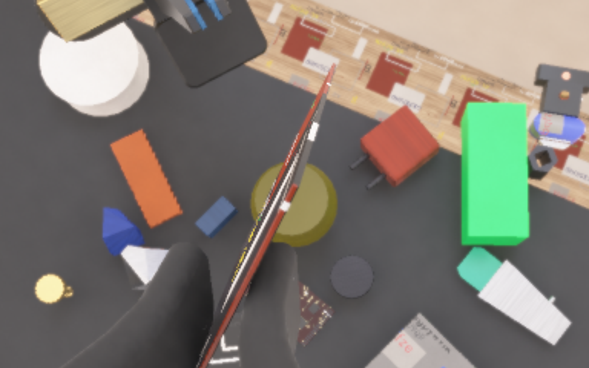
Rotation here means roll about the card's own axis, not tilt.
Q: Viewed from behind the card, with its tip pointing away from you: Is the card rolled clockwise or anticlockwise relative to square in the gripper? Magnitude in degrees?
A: clockwise, 28°

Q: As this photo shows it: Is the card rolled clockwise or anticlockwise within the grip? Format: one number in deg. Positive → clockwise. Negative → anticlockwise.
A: +28

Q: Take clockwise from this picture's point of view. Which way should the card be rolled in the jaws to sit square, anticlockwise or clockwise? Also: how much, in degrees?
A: anticlockwise, 28°
